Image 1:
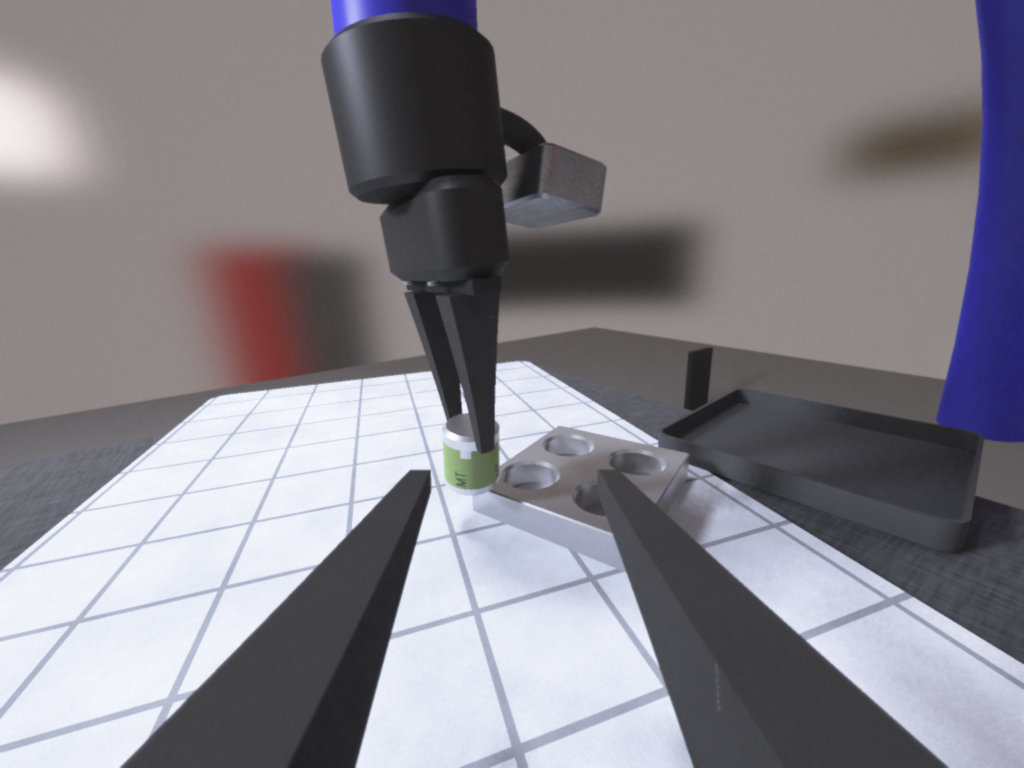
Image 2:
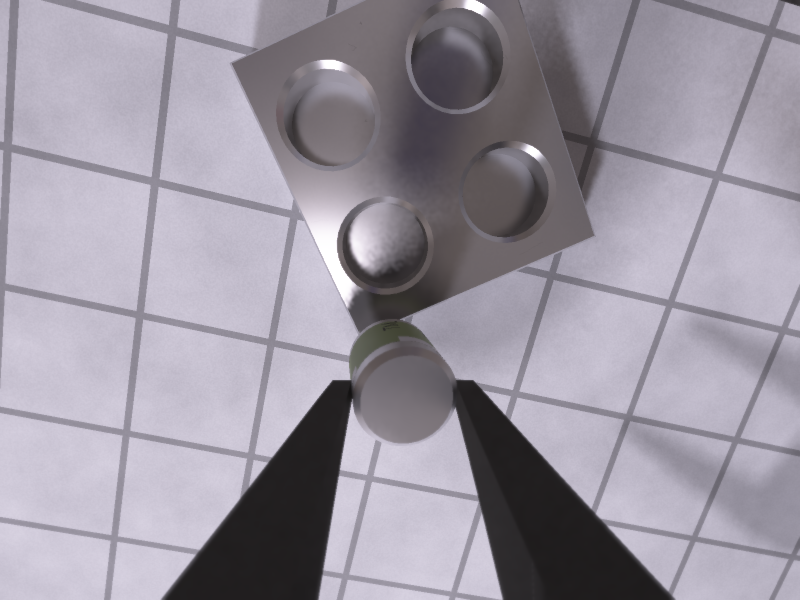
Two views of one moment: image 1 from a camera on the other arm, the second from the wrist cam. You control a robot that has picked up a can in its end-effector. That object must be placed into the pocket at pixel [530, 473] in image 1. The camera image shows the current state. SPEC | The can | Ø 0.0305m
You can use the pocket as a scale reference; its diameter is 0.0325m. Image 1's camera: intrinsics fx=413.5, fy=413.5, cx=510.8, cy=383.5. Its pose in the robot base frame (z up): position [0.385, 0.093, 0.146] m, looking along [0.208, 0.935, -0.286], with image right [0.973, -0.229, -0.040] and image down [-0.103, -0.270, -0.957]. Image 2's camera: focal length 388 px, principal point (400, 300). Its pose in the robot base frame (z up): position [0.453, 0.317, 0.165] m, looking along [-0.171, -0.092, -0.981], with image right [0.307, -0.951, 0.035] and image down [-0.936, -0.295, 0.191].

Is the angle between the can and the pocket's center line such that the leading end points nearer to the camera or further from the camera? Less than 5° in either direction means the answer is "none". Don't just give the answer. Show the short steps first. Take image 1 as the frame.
If it were straight, the can would be seen about 61° from end-on
It's seen about 54° from end-on
Its back end leans 61 - 54 = 7° nearer to the camera, so its leading end points further from the camera
Final answer: Further
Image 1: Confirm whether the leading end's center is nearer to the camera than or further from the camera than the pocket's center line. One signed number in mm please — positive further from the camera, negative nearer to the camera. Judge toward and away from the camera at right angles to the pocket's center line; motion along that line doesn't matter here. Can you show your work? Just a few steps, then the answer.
Leading end at (471, 480), pocket at (530, 473)
Gap along the axis ≈ 9.3 mm
Pushed straight in, it lands at (473, 495)
Its miss has a component of 17.9 px nearer to the camera
Scale that way ≈ 0.87 px/mm
Offset = 17.9 / 0.87 = 20.6 mm
Final answer: -20.6
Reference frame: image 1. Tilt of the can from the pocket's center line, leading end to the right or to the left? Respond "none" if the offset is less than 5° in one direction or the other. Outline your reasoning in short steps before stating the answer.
Leading end at (471, 480)
30 mm back along its center line: (471, 434)
If it were straight, that would be at (468, 431)
The difference has a component of 3.3 px to the right
At about 1.86 px/mm, that's 3.3 / 1.86 = 1.8 mm
Its back end leans asin(1.8 / 30) = 3° that way, so its leading end points to the left
Final answer: none
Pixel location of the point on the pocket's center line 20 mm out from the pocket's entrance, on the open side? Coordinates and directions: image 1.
(529, 444)
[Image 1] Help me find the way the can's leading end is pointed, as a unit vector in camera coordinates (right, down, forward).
[-0.02, 0.92, 0.39]
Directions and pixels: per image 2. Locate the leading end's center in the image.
(390, 357)
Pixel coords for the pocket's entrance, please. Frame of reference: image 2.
(385, 246)
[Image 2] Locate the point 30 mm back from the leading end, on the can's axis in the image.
(403, 391)
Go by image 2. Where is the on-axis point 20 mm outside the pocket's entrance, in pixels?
(385, 250)
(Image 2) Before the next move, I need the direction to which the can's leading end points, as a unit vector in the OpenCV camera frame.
[-0.16, -0.19, 0.97]
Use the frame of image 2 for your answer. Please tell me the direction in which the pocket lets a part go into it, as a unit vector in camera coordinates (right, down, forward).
[-0.04, -0.19, 0.98]
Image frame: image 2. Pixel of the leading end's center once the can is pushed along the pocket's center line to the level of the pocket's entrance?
(389, 349)
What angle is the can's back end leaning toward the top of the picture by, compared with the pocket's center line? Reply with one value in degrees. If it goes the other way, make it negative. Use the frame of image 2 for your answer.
0
